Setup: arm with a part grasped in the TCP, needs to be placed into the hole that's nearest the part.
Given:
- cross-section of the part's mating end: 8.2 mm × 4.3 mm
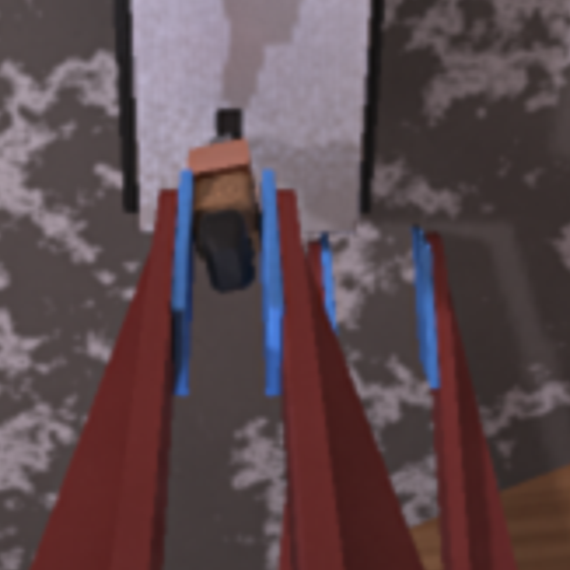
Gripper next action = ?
Tilt the part's tail end 7 degrees to the far side, pivoting on its tip. Twist it 11 degrees clockwise, as seen from its tail end. Move the part 0.9 mm right and 1.7 mm to the near side. Then slide it straight in.
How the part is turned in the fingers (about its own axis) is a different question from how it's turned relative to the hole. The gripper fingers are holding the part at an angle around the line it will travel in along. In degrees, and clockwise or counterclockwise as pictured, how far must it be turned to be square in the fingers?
11 degrees, clockwise
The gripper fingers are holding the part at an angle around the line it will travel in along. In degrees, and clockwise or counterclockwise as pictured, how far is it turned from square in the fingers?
11 degrees, counterclockwise
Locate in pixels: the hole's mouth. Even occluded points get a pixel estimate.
(229, 129)
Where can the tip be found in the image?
(224, 155)
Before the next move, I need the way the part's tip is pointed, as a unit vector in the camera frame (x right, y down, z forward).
[-0.01, -0.27, 0.96]
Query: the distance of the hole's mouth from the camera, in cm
19.0 cm
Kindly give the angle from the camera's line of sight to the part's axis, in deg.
22 degrees
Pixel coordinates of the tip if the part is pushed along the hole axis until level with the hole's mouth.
(224, 136)
